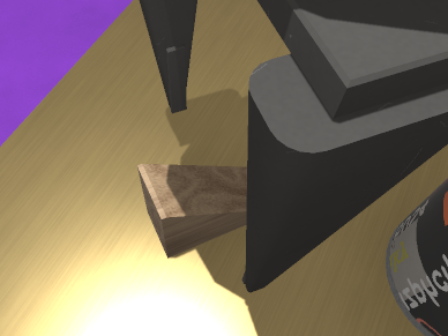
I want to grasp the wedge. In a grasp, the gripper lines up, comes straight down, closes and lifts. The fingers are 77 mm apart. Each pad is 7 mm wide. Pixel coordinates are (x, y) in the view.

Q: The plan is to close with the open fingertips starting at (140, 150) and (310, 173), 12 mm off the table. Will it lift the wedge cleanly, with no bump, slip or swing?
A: No.
